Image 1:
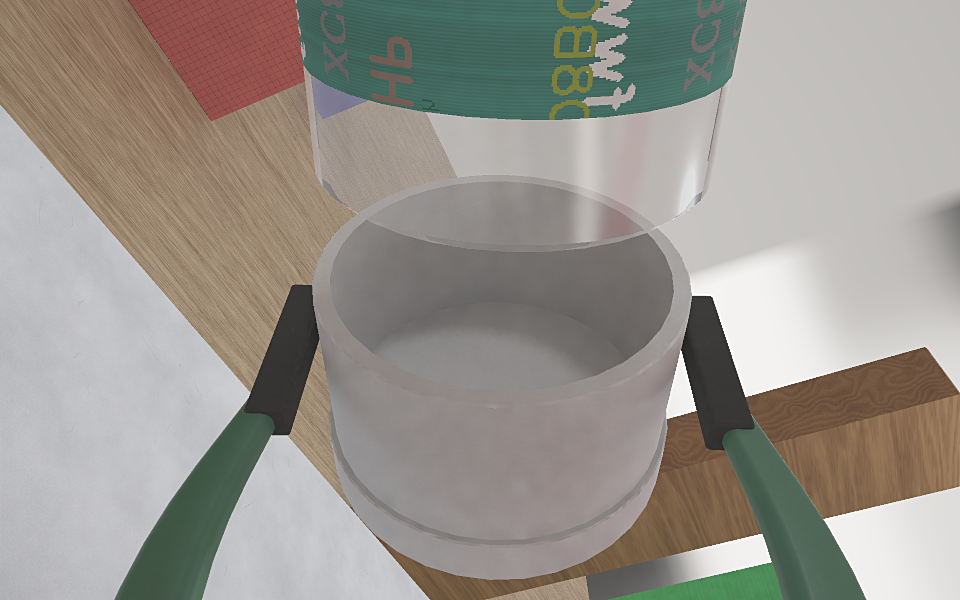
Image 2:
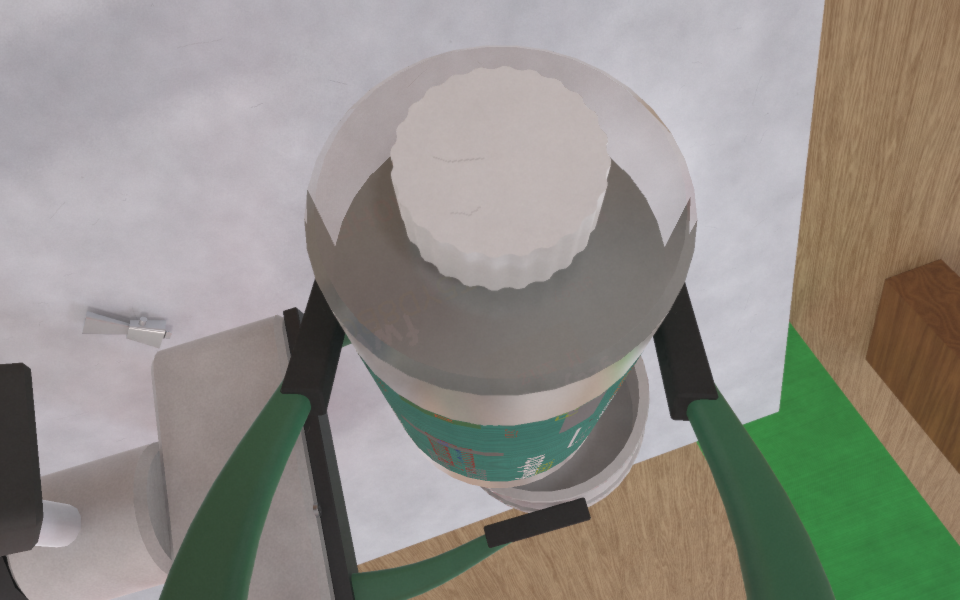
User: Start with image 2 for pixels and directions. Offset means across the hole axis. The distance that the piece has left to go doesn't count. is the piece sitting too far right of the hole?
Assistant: no

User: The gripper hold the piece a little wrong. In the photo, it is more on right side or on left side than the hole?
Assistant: Left side

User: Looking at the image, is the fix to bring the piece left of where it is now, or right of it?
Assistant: The fix is to bring it right.

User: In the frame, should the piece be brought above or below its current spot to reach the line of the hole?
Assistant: Above

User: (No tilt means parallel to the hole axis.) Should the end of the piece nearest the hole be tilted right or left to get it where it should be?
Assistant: right

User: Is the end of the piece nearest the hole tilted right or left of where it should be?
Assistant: left

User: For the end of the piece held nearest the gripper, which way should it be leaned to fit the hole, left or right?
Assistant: left
